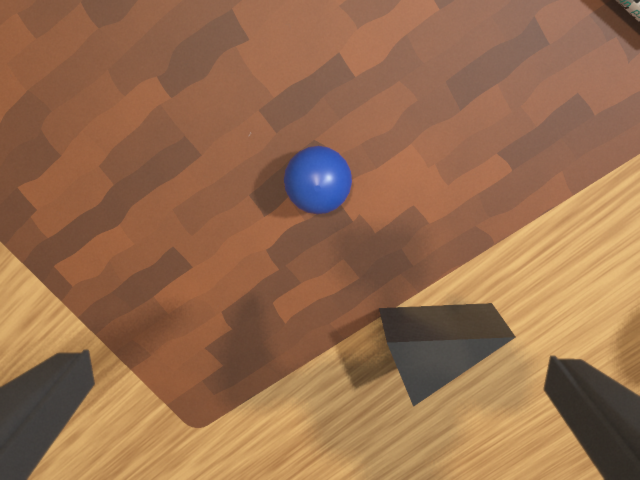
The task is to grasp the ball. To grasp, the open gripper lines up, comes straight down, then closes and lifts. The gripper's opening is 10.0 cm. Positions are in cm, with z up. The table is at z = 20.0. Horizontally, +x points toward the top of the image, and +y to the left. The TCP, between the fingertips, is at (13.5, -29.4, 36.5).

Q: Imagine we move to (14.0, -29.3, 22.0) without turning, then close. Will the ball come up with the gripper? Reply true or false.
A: true

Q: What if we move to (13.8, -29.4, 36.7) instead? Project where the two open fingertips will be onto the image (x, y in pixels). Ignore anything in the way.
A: (87, 360) and (551, 366)

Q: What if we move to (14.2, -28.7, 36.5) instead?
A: (56, 338) and (519, 344)

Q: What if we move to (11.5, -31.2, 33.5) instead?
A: (210, 363) and (552, 367)

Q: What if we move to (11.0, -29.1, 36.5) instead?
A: (96, 456) and (516, 461)

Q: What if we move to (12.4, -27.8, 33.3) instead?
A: (93, 334) and (438, 338)
